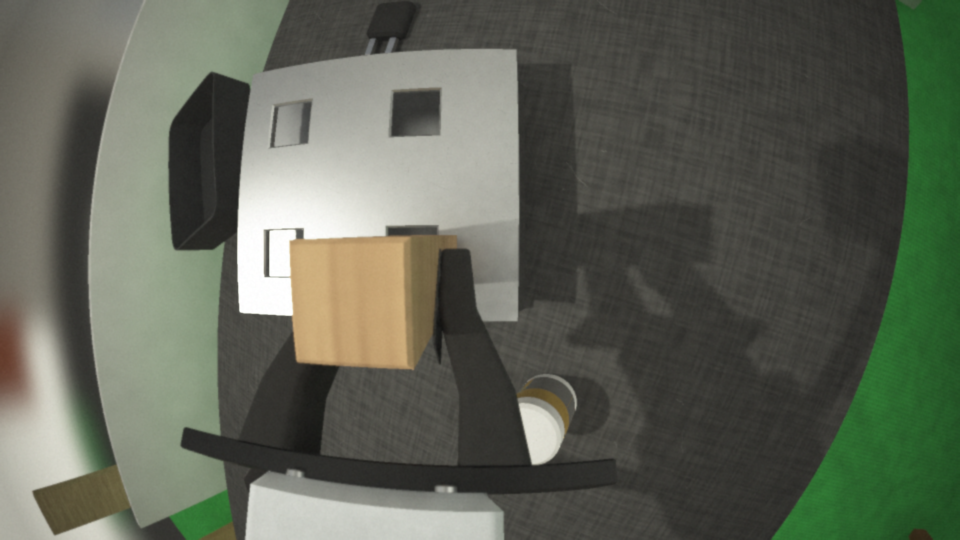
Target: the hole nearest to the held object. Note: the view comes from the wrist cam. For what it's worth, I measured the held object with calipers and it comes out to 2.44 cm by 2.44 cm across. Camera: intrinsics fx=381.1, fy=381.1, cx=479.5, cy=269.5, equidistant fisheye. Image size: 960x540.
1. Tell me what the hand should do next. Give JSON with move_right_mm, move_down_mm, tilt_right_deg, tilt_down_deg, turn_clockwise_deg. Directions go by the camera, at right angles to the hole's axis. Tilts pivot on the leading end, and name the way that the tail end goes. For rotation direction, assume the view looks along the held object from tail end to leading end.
{"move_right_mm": -10.2, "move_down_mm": -4.0, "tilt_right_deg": 0, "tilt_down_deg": -2, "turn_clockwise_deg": 0}
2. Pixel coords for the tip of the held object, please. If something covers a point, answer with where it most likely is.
[431, 260]
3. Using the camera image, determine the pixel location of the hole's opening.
[411, 252]
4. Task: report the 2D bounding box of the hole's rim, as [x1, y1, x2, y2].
[387, 227, 437, 278]
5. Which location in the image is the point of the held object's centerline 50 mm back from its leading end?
[410, 271]
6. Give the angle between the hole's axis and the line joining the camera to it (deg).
11.0°
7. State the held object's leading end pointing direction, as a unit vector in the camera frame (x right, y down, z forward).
[0.01, -0.09, 1.00]
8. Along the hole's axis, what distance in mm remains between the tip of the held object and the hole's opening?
Can't tell exactly when looking along the axis: roughly 0 to 16 mm. A look from the side would help.
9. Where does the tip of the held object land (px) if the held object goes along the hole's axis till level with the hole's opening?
[432, 260]
